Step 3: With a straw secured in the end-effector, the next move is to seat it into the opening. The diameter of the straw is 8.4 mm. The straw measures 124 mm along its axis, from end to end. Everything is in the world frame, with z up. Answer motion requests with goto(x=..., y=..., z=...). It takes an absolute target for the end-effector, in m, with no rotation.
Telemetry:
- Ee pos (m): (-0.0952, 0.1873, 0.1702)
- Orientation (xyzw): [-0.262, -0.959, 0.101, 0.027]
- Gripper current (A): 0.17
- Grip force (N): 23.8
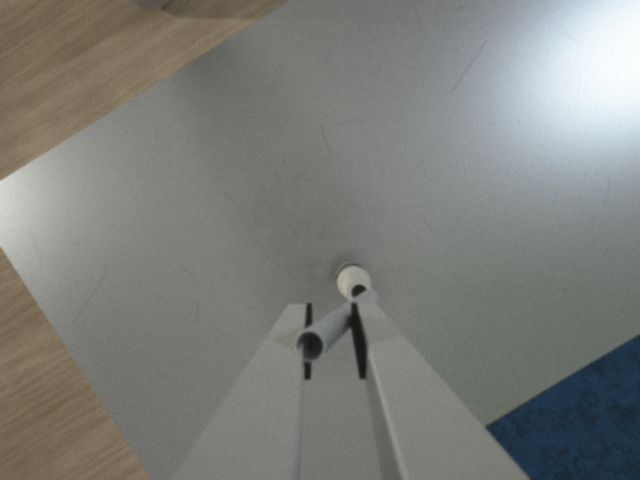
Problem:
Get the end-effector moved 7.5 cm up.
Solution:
goto(x=-0.0952, y=0.1873, z=0.2452)
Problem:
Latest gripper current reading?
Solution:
0.17 A
